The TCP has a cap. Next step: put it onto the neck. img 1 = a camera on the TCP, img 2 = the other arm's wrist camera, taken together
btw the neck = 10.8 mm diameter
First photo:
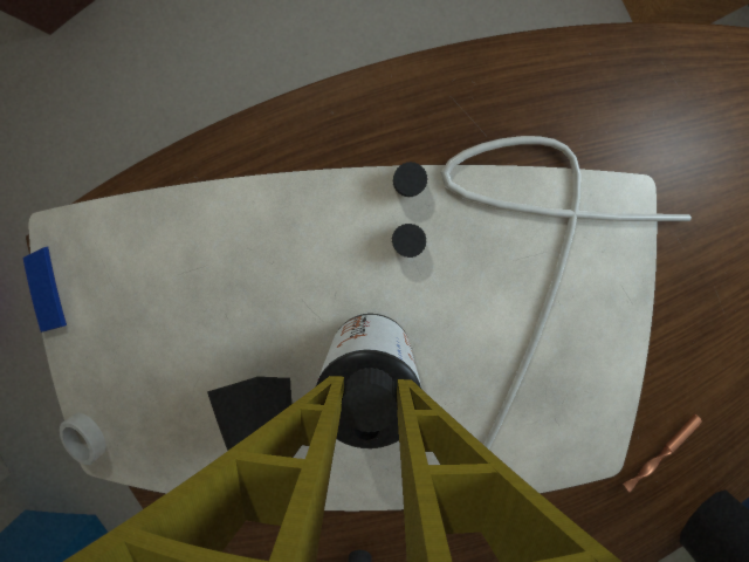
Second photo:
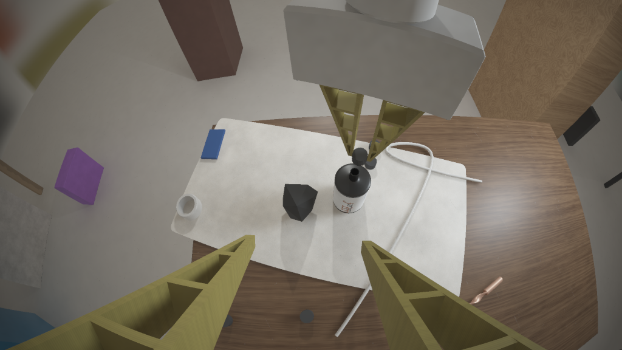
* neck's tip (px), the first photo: (366, 429)
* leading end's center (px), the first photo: (370, 391)
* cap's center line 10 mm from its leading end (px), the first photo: (369, 405)
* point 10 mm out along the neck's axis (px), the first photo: (365, 444)
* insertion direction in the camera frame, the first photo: [0.01, -0.15, 0.99]
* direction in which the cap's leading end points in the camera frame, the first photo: [0.03, -0.16, 0.99]
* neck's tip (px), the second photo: (354, 171)
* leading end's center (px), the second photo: (359, 159)
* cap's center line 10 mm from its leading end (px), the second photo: (360, 155)
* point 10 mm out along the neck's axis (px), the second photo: (355, 167)
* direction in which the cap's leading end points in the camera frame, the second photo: [0.07, 0.43, 0.90]
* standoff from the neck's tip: 0.17 cm
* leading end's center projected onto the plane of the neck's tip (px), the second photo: (359, 160)
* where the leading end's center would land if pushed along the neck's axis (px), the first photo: (370, 389)

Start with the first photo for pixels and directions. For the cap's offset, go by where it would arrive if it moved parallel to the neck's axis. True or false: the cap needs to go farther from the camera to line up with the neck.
True

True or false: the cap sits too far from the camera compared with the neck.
False
